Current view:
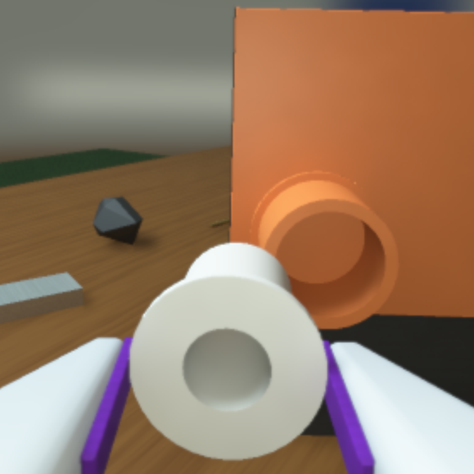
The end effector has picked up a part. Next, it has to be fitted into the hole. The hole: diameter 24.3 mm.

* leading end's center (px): (237, 295)
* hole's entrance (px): (329, 265)
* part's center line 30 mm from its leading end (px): (227, 368)
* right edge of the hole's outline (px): (384, 254)
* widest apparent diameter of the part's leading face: 109 px
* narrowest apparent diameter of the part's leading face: 102 px
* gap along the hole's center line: 2 mm
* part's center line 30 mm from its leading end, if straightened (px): (236, 370)
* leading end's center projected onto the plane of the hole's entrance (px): (237, 292)
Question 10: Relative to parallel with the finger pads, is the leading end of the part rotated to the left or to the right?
right
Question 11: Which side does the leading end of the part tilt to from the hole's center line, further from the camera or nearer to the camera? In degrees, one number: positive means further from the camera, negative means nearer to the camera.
1
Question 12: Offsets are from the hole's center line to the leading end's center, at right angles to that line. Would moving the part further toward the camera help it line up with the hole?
Yes
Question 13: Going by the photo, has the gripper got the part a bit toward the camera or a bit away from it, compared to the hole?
A bit away from the camera, 2 mm.
